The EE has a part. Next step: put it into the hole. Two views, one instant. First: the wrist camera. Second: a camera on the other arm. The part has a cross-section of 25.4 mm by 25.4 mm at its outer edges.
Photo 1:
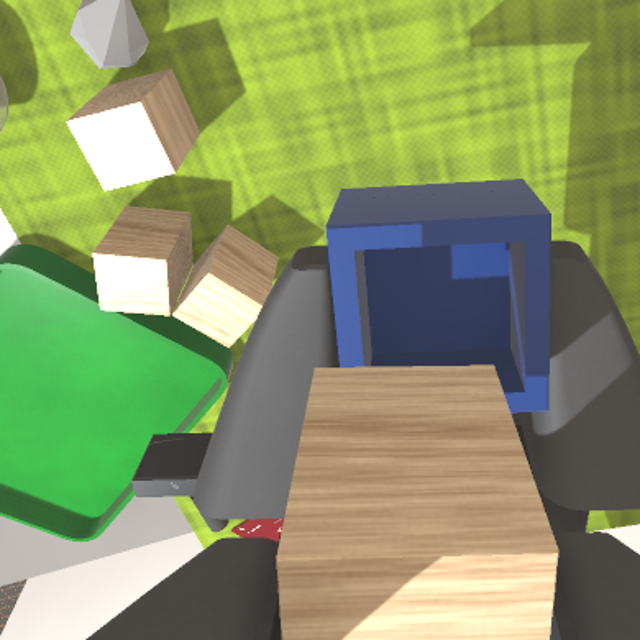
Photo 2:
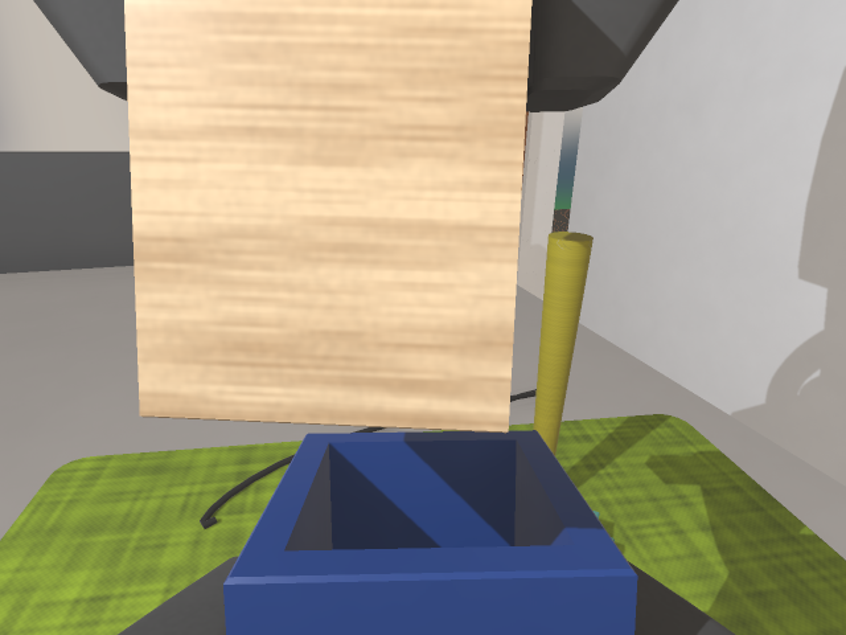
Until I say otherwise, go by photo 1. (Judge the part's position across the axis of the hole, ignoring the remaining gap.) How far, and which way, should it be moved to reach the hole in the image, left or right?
7 mm right
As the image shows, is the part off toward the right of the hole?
No
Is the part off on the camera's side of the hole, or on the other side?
the other side
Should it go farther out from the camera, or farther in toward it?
Farther in toward the camera, 12 mm.
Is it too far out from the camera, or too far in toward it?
Too far out from the camera, 12 mm.
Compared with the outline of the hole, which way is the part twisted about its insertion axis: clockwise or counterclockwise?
It's twisted clockwise.
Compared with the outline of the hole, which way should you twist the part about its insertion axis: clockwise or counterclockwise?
Twist it counterclockwise.
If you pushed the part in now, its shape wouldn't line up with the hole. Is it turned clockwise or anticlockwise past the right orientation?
It's turned clockwise past it.
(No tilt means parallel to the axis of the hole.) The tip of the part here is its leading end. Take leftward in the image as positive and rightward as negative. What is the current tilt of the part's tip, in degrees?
2°
